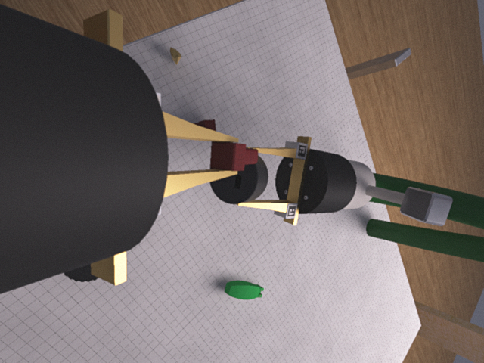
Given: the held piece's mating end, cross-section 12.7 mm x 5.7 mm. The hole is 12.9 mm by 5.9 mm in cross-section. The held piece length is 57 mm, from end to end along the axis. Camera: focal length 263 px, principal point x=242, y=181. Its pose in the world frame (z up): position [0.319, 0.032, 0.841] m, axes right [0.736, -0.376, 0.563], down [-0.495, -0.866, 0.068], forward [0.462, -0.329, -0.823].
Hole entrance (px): x=237, y=181
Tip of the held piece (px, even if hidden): x=255, y=156
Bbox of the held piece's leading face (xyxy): [252, 149, 257, 163]
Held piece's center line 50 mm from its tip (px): x=226, y=156
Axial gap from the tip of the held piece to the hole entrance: 9.0 mm
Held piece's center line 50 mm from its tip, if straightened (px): x=225, y=152
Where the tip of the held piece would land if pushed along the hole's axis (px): x=259, y=156

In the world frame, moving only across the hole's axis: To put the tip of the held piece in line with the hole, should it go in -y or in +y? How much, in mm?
-y, 15.0 mm

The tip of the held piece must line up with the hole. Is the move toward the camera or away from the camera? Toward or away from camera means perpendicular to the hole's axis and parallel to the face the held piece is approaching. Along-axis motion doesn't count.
Away

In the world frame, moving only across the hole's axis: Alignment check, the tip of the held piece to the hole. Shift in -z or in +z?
-z

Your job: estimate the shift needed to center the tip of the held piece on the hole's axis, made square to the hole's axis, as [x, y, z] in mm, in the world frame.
[-19.7, -15.0, -17.0]

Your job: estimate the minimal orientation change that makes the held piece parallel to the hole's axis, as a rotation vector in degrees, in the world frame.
[-2, -1, -2]

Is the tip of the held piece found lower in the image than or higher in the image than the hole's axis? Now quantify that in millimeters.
Higher, 22.2 mm

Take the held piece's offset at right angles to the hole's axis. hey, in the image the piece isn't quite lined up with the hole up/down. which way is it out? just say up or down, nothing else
up

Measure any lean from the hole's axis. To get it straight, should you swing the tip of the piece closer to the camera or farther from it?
closer

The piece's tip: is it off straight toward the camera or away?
Away, by 1.6°.

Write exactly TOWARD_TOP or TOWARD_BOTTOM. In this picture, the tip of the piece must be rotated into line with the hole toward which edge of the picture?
TOWARD_BOTTOM

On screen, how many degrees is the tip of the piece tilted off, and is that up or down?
2.8°, up
